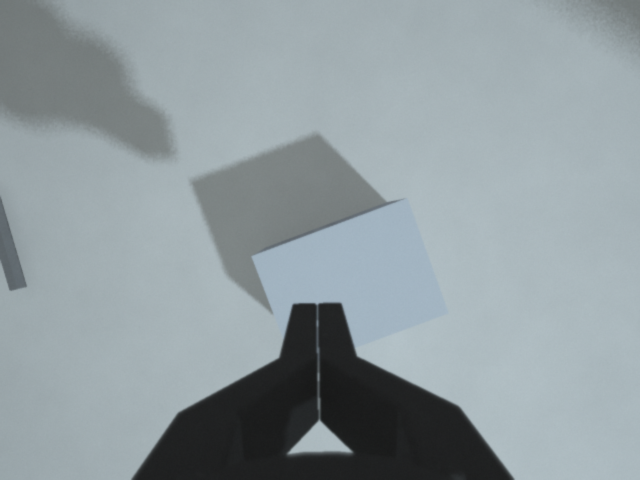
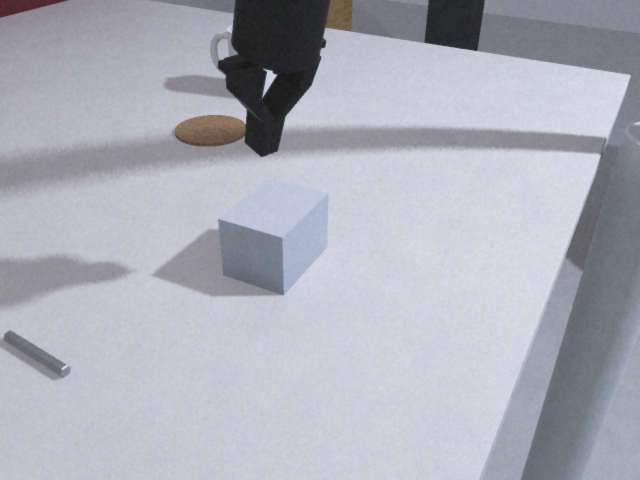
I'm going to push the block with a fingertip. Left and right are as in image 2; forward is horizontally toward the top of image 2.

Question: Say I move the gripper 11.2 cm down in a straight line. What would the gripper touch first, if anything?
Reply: The block
